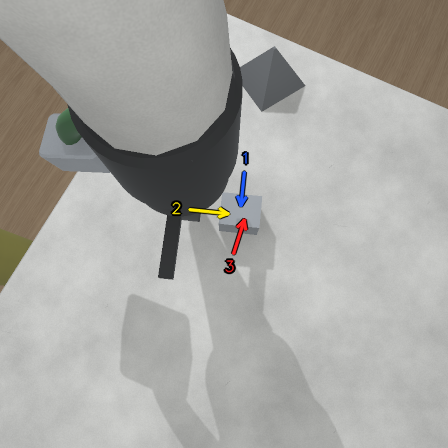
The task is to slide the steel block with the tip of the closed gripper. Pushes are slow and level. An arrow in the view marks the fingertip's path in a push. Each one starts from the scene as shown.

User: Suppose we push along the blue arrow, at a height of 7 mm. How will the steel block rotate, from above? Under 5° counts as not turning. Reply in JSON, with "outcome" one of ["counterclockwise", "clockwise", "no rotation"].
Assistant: {"outcome": "no rotation"}

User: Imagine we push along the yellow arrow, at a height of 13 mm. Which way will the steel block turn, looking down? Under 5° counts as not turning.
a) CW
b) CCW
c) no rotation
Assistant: c
